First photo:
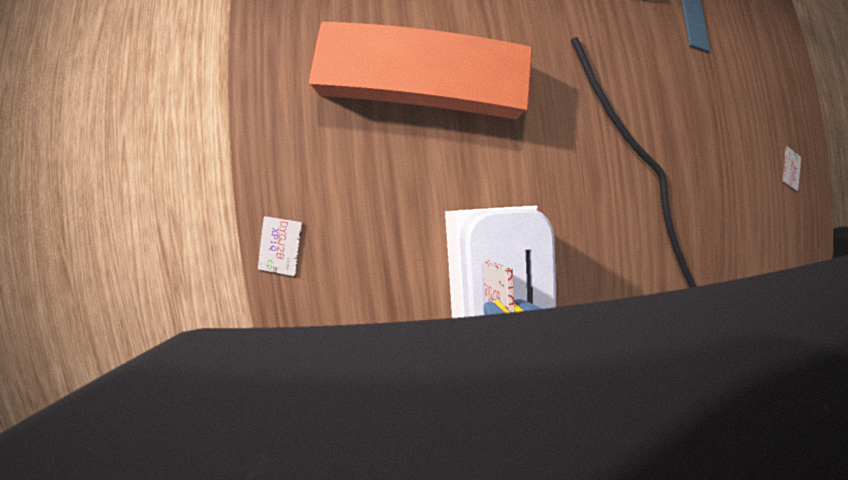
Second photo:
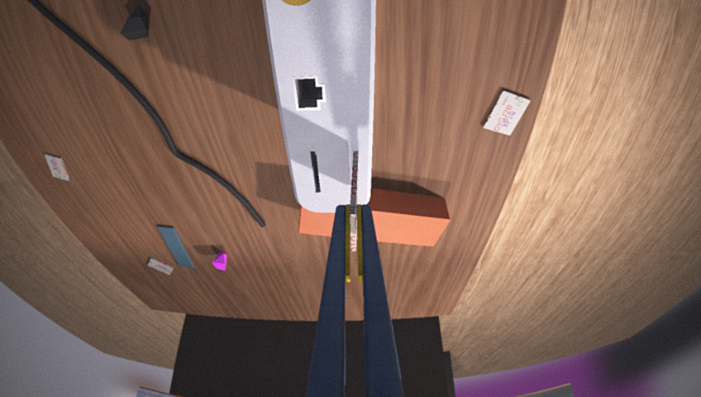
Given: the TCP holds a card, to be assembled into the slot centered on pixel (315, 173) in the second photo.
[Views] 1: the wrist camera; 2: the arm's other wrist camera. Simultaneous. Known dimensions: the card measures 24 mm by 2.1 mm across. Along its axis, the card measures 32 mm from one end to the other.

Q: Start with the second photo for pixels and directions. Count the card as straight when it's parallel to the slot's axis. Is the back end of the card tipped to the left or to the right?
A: left

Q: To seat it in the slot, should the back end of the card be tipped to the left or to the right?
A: right

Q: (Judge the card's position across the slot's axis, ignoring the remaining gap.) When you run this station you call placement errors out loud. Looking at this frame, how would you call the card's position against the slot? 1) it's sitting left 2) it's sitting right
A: 2

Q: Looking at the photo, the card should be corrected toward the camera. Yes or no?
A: No

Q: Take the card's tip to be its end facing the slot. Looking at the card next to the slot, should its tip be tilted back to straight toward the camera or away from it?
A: Its tip should be tilted back away from the camera.
